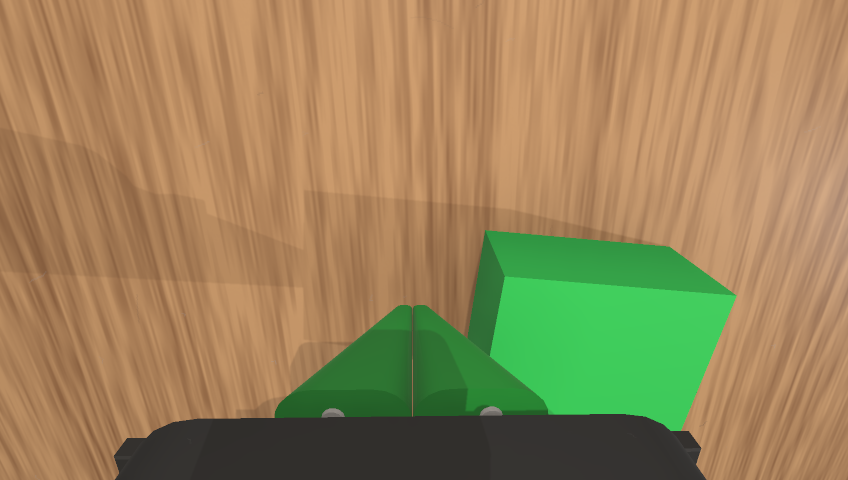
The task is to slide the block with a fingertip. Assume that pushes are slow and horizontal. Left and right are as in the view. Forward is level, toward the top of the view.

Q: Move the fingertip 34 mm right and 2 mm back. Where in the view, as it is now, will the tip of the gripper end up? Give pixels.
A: (506, 321)

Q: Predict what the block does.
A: It slides along with almost no turn.

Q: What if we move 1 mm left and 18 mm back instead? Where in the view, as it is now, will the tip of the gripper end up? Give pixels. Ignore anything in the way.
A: (411, 359)

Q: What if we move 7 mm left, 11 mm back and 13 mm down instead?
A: (395, 324)

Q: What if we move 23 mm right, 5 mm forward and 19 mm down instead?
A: (470, 281)
